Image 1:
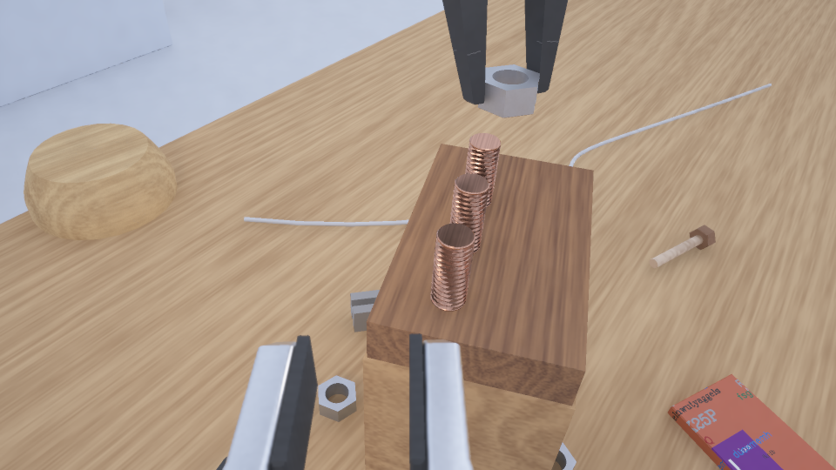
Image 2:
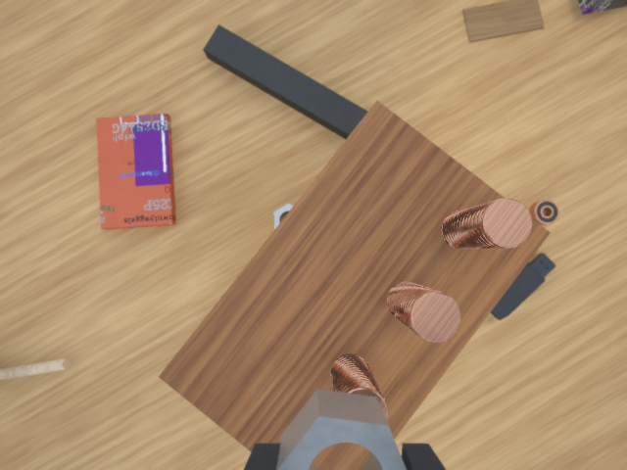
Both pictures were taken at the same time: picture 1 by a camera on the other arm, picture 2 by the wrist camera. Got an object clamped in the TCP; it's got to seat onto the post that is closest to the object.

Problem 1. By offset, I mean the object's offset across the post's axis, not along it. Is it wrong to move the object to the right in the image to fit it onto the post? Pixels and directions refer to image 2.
No
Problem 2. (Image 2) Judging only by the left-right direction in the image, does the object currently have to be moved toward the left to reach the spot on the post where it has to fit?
No
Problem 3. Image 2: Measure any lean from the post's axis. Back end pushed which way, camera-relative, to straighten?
Toward the camera.
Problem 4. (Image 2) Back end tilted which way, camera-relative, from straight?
Away from the camera.
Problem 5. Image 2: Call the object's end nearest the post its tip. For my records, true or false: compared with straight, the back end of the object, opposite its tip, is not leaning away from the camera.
False
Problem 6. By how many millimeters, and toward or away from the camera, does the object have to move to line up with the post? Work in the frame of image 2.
2 mm away from the camera.
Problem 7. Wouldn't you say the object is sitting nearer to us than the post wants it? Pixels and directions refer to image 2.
Yes
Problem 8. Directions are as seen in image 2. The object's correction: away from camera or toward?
Away from the camera.
